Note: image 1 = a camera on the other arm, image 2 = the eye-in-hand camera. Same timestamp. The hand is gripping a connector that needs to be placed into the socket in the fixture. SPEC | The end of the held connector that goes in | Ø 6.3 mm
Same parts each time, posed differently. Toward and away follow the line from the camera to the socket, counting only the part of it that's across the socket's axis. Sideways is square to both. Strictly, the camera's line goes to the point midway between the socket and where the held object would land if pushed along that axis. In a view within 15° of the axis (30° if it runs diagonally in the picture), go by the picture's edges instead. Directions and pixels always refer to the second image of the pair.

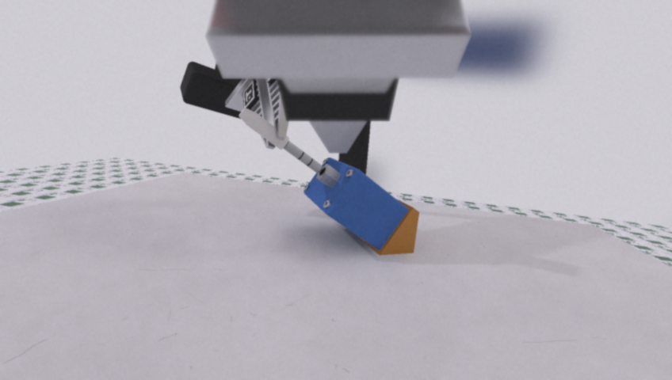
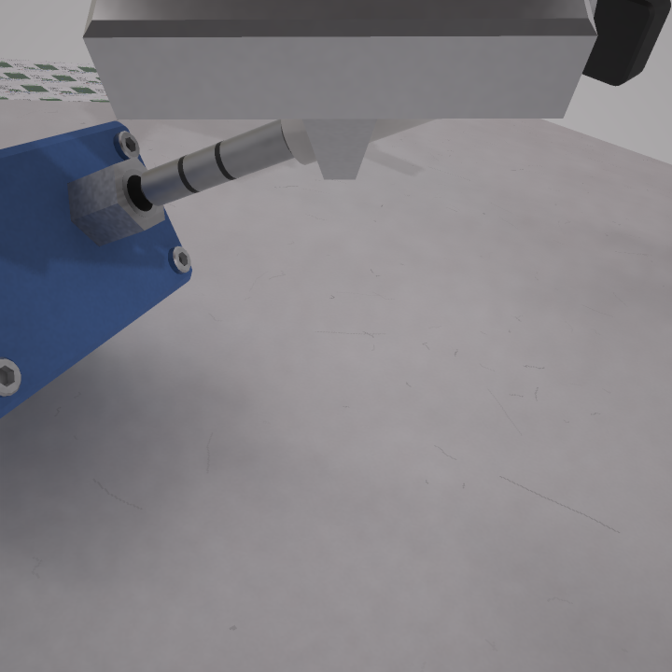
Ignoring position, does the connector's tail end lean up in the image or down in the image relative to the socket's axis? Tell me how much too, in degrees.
0 deg
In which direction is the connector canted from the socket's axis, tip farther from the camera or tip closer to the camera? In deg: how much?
0 deg
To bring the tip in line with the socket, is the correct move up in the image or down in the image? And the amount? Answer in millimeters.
0.0 mm
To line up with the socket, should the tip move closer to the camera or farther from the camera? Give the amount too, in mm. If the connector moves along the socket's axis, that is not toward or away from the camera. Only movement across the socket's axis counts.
0.0 mm
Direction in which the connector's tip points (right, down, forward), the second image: [-0.89, 0.20, 0.41]
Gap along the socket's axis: 2.1 mm

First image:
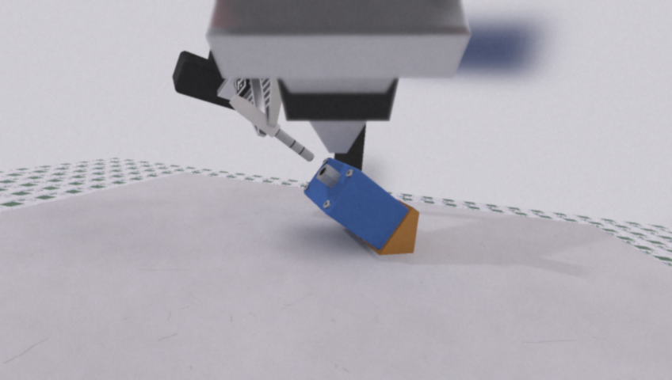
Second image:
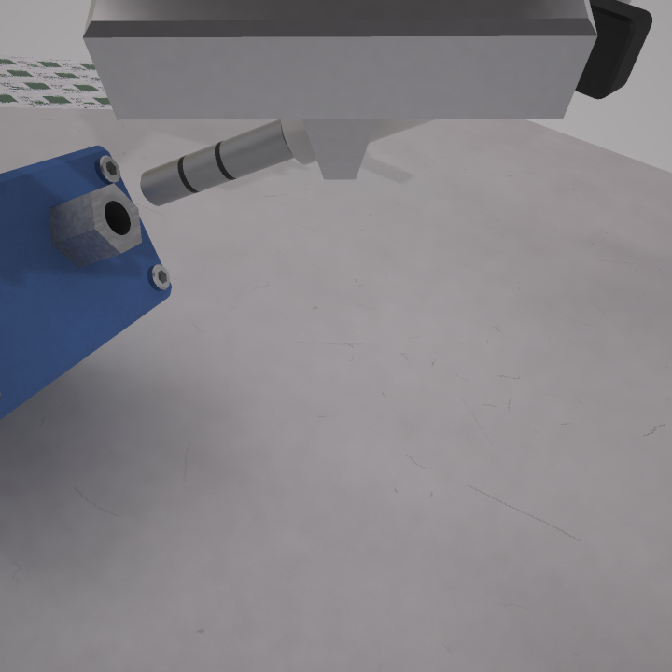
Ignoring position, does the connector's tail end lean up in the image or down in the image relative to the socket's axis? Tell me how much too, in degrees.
0 deg
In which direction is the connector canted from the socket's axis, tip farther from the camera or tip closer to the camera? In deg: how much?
0 deg
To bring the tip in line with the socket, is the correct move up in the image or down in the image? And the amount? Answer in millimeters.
2.7 mm down
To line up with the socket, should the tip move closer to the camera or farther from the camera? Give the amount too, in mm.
2.3 mm farther
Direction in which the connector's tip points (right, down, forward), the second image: [-0.89, 0.20, 0.41]
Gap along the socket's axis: 10.8 mm

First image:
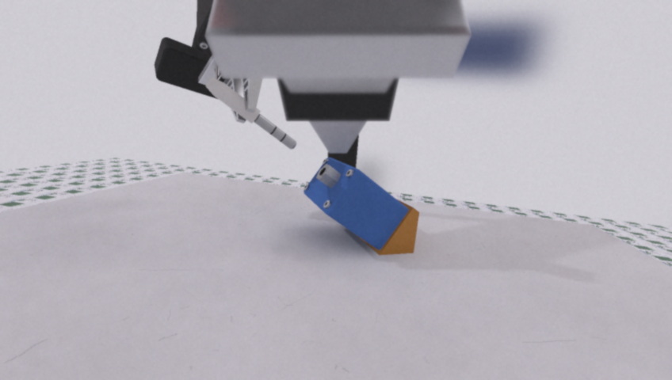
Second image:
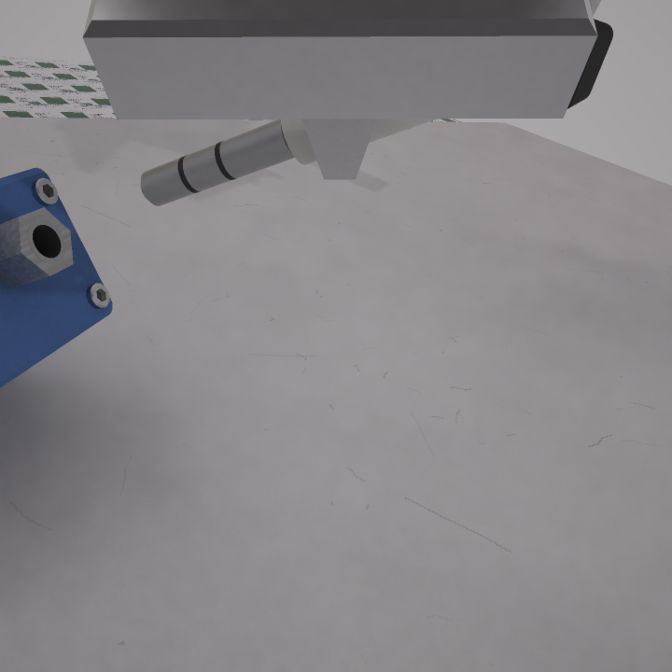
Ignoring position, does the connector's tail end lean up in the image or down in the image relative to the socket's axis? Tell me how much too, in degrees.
0 deg
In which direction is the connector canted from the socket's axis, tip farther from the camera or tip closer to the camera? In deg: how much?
0 deg
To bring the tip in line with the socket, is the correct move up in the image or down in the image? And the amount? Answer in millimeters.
2.3 mm down
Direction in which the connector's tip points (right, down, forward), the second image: [-0.89, 0.20, 0.41]
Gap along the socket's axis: 26.2 mm

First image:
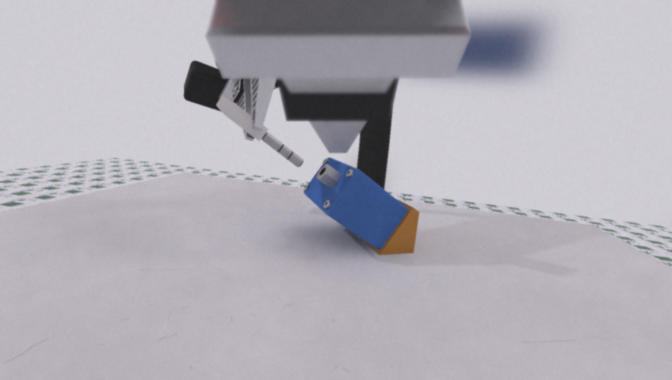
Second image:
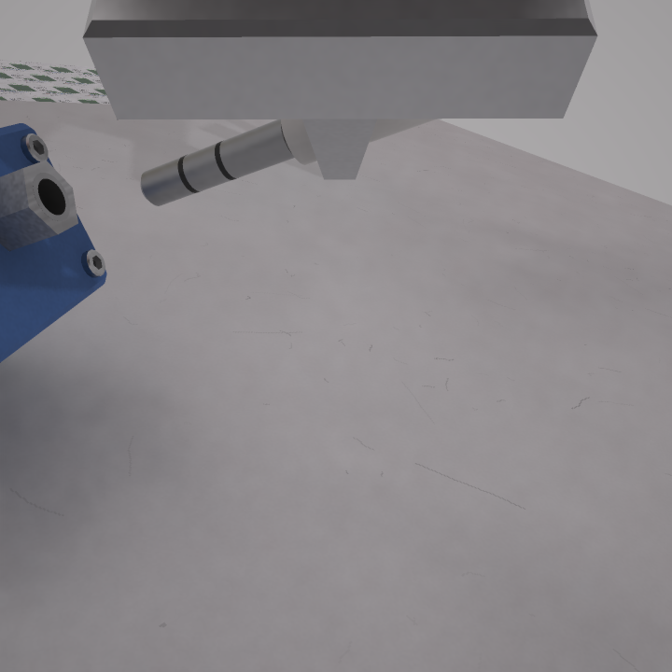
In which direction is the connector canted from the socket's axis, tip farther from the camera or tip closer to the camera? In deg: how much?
7 deg farther
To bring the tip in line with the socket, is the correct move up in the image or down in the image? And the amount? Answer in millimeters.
4.4 mm up
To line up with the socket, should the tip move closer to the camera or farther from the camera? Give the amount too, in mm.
3.8 mm closer
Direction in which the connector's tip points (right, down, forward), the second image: [-0.89, 0.20, 0.41]
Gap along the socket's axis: 16.1 mm

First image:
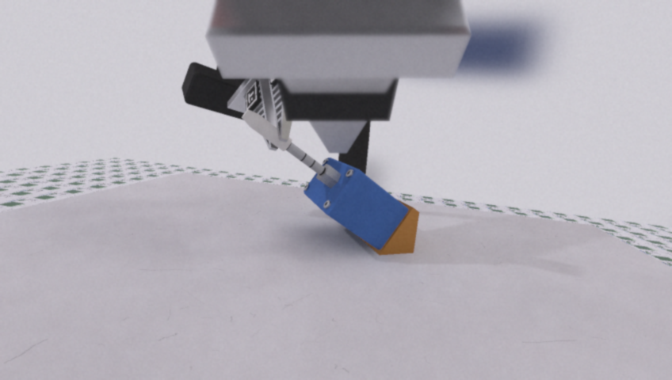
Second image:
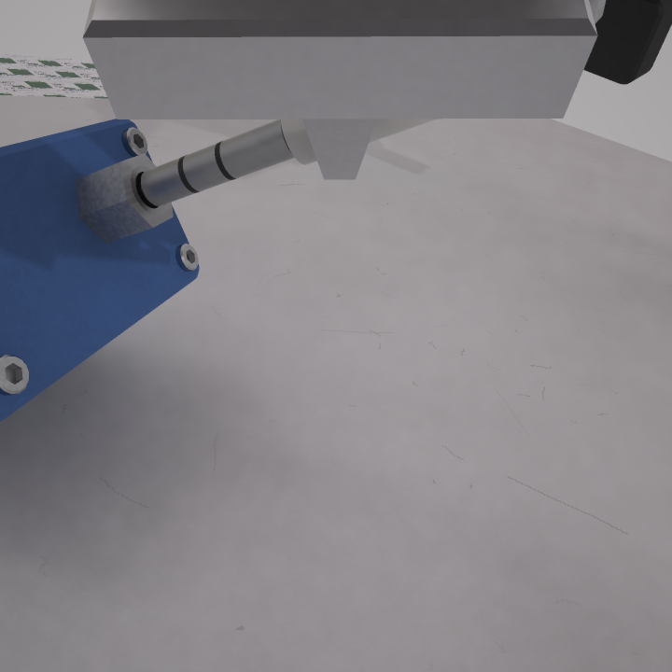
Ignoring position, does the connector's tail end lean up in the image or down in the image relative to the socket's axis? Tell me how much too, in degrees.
0 deg
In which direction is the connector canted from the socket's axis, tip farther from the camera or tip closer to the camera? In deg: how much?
0 deg
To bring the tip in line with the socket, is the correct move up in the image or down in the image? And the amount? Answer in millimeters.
0.0 mm
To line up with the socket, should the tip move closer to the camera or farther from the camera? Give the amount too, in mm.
0.0 mm
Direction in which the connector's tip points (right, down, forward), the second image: [-0.89, 0.20, 0.41]
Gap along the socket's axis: 0.2 mm

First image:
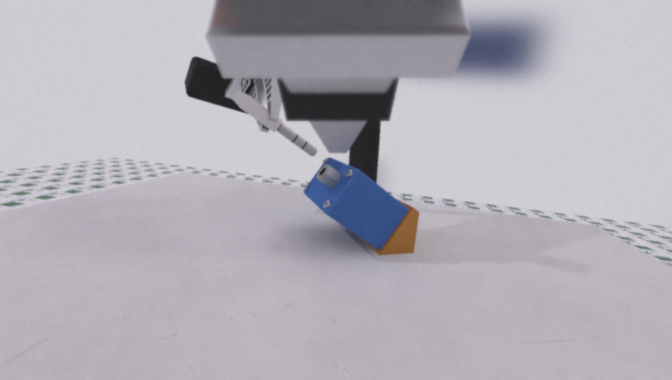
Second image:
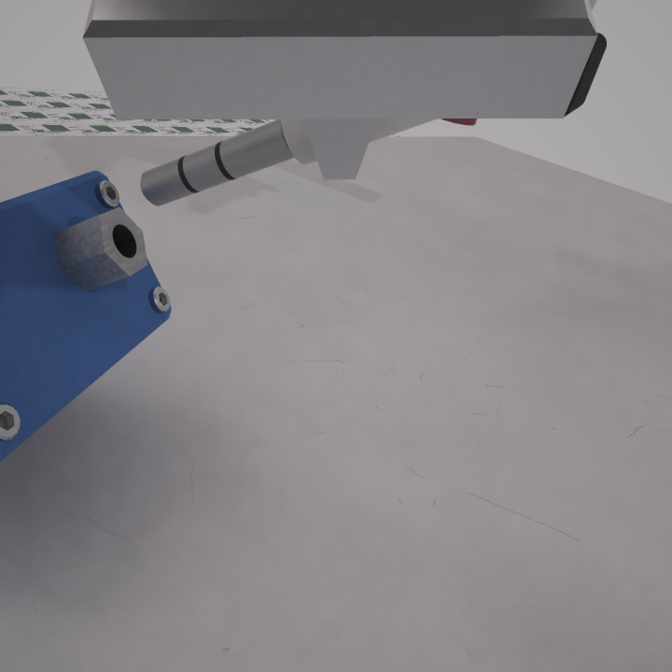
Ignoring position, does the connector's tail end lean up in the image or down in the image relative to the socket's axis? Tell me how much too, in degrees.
1 deg down
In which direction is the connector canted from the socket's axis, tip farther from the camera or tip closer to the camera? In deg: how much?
4 deg farther
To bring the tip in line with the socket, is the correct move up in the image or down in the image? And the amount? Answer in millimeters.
6.9 mm down
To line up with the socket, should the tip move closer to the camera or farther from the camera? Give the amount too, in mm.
2.7 mm farther
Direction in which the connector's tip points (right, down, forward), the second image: [-0.89, 0.20, 0.41]
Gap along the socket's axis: 11.1 mm
